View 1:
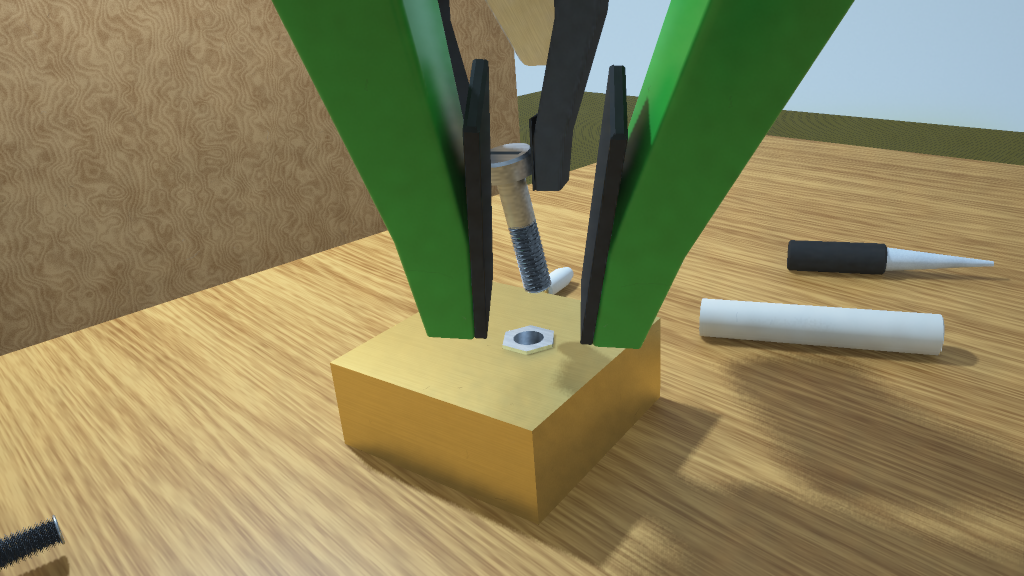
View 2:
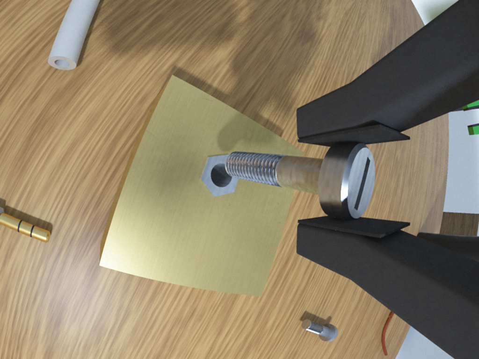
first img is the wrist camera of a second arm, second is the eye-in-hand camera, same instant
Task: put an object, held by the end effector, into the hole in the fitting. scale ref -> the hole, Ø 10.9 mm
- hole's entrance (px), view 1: (528, 337)
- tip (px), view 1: (538, 286)
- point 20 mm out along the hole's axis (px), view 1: (524, 286)
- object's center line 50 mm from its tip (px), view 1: (503, 153)
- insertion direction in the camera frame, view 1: [0.07, 0.92, 0.39]
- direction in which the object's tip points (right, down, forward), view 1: [0.23, 0.86, 0.46]
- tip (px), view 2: (235, 164)
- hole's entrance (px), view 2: (221, 175)
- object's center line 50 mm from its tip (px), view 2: (362, 183)
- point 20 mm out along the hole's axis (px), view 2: (245, 174)
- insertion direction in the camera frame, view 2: [-0.52, 0.00, 0.85]
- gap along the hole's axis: 18.3 mm
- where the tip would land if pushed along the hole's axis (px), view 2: (214, 166)
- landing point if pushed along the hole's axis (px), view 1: (541, 333)
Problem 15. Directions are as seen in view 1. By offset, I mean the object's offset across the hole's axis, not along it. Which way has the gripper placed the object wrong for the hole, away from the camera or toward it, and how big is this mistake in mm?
Away from the camera, 2.7 mm.
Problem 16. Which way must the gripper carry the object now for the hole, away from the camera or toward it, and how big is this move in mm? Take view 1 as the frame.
Toward the camera, 2.7 mm.
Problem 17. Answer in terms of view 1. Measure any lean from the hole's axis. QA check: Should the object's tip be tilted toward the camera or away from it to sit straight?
The tip should be tilted 5.0° toward the camera.
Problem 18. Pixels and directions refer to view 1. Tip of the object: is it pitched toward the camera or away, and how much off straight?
Away, 5.0°
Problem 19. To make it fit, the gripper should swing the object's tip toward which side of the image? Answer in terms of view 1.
Left
